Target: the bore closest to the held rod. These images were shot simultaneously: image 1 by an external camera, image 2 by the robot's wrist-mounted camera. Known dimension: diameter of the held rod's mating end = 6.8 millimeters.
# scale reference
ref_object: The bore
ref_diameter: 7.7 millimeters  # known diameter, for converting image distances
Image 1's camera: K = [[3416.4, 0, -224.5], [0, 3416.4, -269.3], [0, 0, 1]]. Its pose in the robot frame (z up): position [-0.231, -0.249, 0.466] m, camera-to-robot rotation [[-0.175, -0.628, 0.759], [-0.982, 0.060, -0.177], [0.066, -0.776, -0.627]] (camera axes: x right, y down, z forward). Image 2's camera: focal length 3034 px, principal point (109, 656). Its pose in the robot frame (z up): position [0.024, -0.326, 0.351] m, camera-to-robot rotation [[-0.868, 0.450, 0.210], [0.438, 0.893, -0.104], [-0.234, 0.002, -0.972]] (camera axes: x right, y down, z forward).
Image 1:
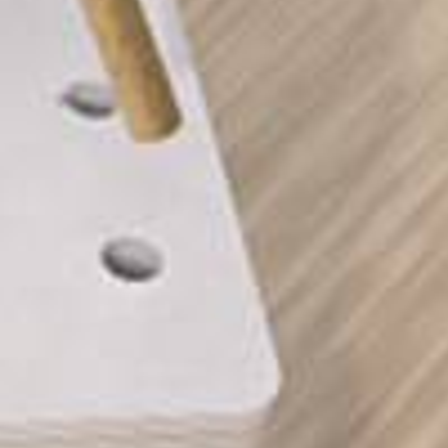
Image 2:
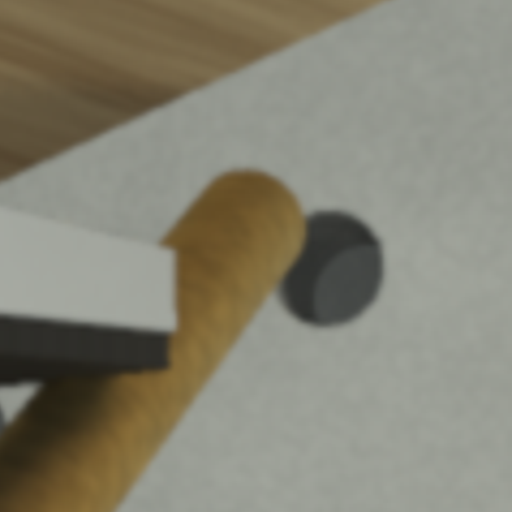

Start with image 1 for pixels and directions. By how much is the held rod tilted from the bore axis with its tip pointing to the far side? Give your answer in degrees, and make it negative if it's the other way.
-7
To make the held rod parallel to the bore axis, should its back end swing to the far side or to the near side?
near side
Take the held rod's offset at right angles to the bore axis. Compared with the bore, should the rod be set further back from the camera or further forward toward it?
Further forward
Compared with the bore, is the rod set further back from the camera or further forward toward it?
Further back
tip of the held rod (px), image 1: (156, 126)
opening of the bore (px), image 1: (132, 257)
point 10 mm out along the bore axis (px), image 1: (142, 202)
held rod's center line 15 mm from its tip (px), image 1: (119, 25)
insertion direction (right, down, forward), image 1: [-0.07, 0.78, 0.63]
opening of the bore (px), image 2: (325, 267)
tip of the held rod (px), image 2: (249, 224)
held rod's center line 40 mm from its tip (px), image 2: (39, 496)
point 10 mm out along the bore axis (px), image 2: (299, 248)
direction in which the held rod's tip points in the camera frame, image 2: [0.29, -0.45, 0.85]
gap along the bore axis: 22.4 mm
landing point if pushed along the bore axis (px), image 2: (313, 270)
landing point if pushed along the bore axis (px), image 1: (132, 252)
